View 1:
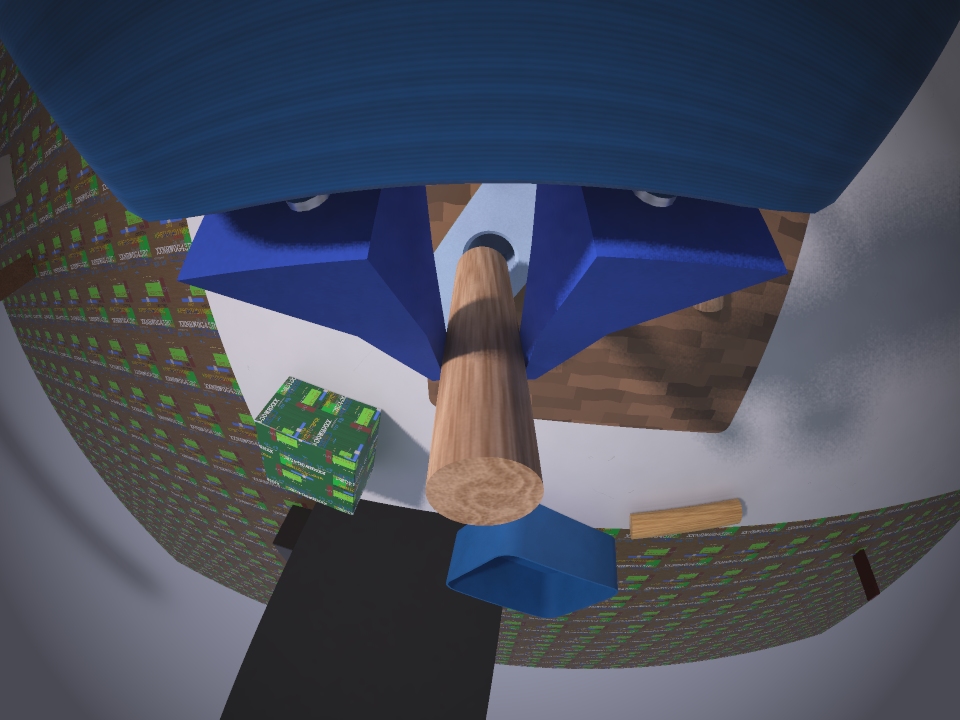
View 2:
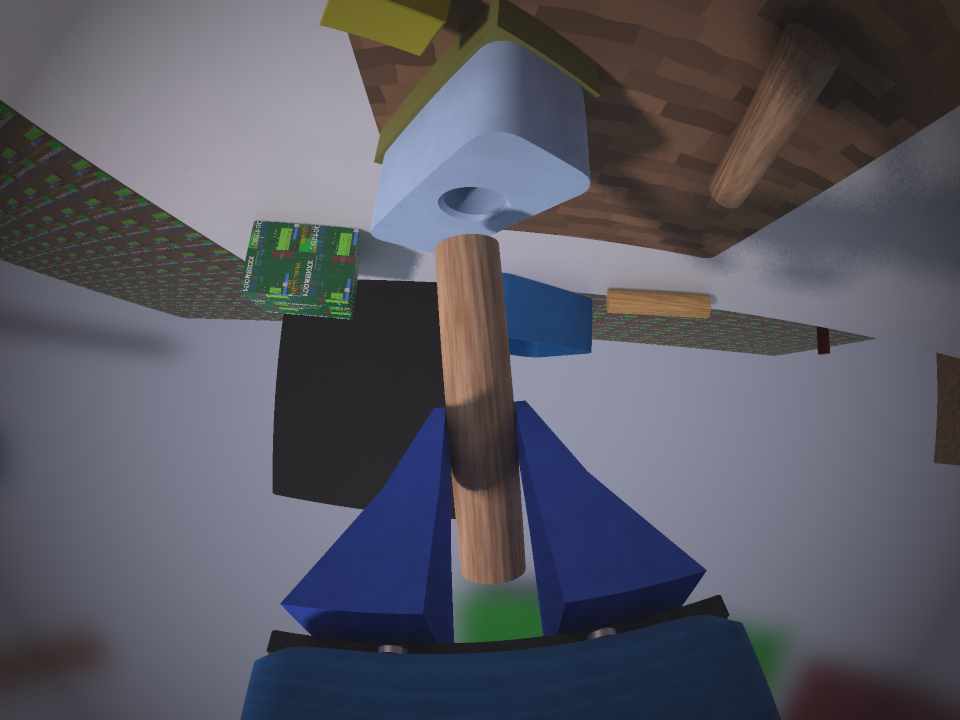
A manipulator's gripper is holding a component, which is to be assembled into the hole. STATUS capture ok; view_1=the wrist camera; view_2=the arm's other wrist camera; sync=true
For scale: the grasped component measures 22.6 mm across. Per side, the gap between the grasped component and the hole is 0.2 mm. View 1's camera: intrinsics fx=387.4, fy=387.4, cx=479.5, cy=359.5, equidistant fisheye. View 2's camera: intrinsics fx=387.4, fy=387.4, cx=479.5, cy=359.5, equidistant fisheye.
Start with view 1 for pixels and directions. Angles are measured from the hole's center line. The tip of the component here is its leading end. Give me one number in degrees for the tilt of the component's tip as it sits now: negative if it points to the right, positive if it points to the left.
+8°

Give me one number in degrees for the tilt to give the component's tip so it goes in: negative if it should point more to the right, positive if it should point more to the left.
-8°

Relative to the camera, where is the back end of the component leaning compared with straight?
Toward the camera

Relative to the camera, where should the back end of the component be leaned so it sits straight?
Away from the camera

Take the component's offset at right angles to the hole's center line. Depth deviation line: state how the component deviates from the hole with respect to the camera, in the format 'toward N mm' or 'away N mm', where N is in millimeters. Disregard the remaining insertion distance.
away 1.0 mm

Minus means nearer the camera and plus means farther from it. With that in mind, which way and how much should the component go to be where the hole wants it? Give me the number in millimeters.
-1.0 mm
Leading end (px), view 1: [482, 271]
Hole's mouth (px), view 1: [490, 257]
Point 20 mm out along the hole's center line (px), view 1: [484, 272]
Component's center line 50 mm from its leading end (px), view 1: [482, 327]
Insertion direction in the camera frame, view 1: [0.15, -0.56, 0.82]
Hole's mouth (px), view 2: [474, 205]
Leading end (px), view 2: [467, 247]
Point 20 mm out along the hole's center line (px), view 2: [470, 255]
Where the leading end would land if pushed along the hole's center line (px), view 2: [470, 205]
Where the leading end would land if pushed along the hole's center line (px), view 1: [487, 258]

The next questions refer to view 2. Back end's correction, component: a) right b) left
b

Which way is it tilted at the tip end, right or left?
left
